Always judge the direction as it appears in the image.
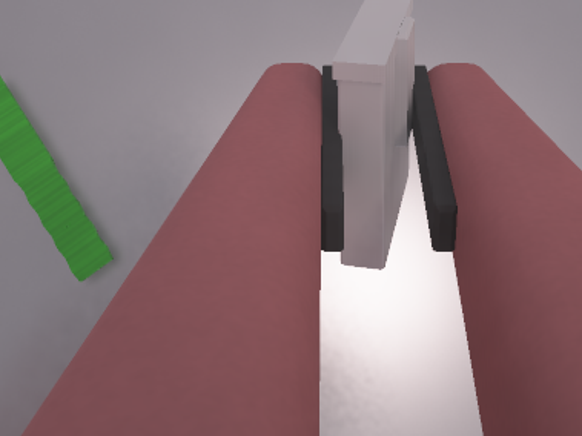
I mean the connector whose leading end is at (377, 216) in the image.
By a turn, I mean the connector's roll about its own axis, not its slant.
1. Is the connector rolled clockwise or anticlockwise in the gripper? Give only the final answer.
Clockwise

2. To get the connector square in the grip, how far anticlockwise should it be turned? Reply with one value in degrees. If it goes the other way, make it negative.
13
